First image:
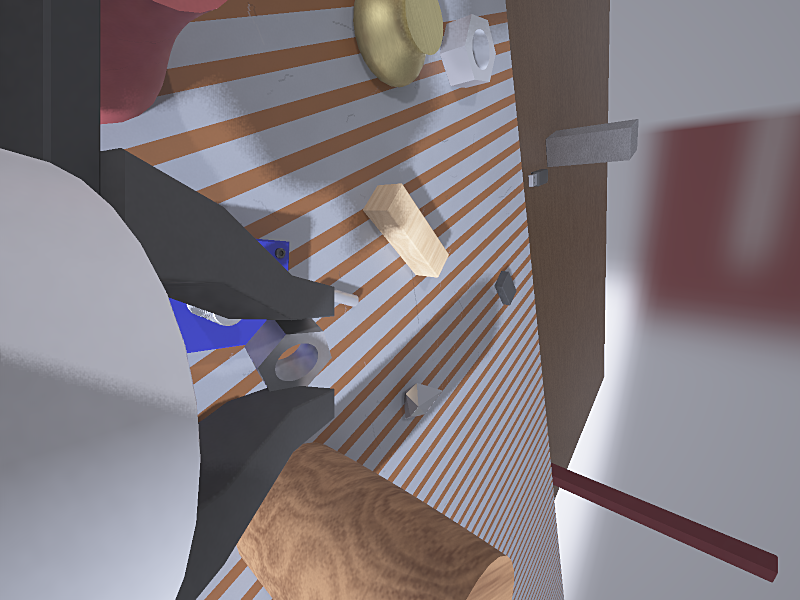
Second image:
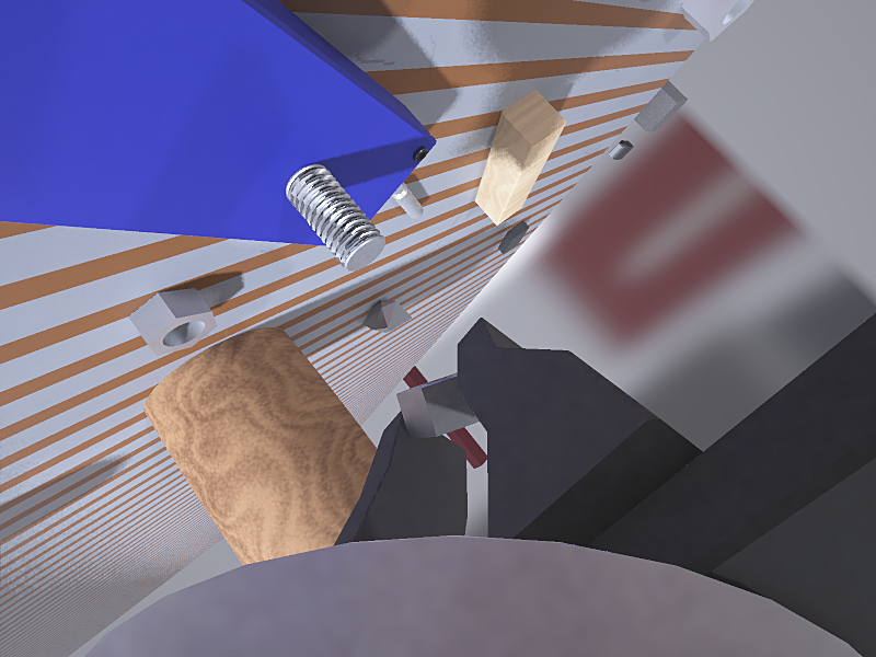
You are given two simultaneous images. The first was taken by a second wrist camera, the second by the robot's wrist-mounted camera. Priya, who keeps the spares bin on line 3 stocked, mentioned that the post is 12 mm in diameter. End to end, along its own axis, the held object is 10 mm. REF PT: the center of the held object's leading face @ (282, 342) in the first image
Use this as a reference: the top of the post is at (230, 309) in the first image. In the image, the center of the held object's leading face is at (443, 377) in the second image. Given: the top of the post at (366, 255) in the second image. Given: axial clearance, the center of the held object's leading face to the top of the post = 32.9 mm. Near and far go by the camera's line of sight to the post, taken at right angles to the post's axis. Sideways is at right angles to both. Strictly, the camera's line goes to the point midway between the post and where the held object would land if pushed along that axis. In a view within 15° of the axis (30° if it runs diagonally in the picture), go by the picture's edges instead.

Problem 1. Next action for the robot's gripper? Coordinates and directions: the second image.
Tilt the held object's back end 21° right and 3° closer to the camera, pivoting on its leading end. Shift the held object 4 mm right and 2 mm closer to the camera. Then guide it straight on.
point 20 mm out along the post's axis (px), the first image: (259, 319)
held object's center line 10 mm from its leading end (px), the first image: (297, 362)
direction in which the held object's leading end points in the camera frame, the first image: [-0.62, -0.48, 0.63]
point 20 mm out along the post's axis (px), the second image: (420, 321)
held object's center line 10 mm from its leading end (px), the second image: (457, 421)
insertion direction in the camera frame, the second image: [-0.63, -0.76, 0.13]
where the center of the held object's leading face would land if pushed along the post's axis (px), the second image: (354, 268)
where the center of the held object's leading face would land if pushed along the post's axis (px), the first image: (229, 322)
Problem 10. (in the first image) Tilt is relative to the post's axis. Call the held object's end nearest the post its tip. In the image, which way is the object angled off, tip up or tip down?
Tip up
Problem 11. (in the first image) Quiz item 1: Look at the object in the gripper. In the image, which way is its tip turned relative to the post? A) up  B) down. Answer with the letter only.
A
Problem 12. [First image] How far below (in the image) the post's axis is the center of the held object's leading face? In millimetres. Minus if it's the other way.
4
